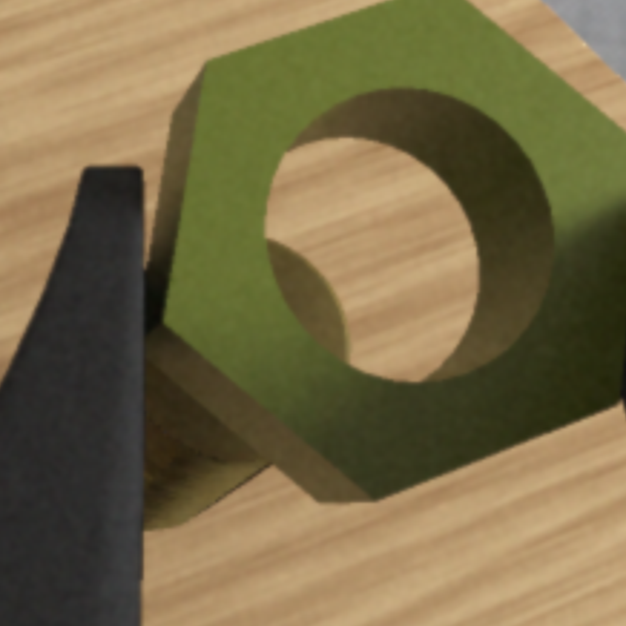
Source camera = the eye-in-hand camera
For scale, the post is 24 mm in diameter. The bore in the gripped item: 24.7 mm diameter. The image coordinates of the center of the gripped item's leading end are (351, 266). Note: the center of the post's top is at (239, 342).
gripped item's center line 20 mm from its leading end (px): (410, 232)
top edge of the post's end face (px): (238, 237)
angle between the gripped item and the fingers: 39 deg
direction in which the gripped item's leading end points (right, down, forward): [-0.14, 0.22, 0.97]
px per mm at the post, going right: 9.9

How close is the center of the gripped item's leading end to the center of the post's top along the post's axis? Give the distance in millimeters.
Hard to tell from nearly end-on: roughly 7 to 25 mm. A side view would help.
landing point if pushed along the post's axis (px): (321, 296)

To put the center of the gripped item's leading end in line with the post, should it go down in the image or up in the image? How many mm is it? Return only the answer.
down, 4.9 mm

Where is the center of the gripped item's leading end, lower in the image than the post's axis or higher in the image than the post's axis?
higher

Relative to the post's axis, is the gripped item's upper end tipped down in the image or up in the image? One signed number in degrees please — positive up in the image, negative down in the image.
-5

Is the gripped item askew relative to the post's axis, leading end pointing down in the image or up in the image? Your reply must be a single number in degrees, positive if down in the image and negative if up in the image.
-5
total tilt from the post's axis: 5 deg
